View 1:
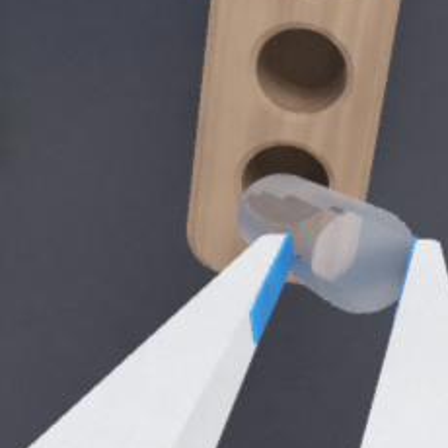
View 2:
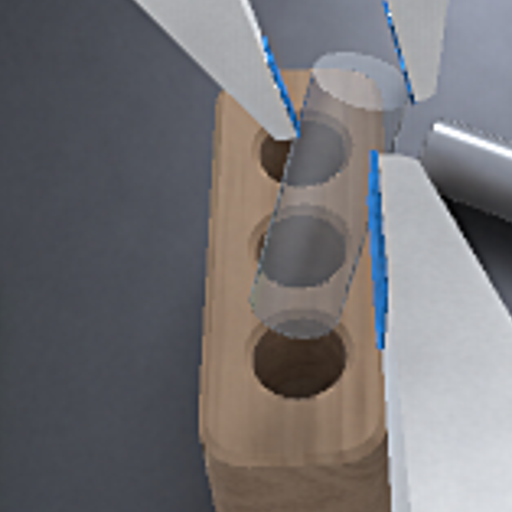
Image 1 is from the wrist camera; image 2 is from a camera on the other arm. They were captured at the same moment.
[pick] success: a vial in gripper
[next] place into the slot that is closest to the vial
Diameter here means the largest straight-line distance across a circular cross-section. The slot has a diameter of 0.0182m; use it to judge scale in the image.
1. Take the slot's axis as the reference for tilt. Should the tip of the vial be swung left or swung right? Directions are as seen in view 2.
It should be swung right.

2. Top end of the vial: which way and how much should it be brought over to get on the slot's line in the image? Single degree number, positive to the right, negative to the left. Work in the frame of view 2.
-18.1°

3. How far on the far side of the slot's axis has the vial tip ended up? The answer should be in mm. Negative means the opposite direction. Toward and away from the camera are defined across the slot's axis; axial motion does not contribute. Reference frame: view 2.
-0.4

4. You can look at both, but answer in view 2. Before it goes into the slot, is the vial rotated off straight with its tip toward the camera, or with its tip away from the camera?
It's rotated with its tip toward the camera.

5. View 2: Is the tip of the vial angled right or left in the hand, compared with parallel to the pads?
Left

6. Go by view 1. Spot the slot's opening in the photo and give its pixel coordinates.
[285, 187]

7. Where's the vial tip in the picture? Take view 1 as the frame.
[280, 215]

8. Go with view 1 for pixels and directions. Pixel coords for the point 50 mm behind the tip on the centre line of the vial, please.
[362, 258]

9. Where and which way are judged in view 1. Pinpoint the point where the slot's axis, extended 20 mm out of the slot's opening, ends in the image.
[278, 222]

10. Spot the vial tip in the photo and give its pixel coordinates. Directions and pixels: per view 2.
[294, 310]

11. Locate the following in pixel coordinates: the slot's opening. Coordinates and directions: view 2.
[298, 353]

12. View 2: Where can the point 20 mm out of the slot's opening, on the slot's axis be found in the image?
[291, 294]

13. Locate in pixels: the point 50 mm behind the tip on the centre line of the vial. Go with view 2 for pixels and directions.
[360, 88]

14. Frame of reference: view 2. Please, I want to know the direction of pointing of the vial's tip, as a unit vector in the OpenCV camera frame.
[-0.26, 0.79, 0.55]

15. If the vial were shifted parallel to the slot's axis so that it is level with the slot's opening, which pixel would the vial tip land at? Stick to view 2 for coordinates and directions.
[299, 355]

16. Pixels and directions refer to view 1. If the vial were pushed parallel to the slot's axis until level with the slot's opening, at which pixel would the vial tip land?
[285, 189]

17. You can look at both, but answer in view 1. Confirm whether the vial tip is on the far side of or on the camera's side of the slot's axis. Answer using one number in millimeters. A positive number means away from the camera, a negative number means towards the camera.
0.4

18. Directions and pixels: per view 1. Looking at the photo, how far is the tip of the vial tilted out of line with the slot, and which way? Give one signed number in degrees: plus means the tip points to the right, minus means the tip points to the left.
-15.6°

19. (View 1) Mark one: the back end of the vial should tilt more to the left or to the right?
left
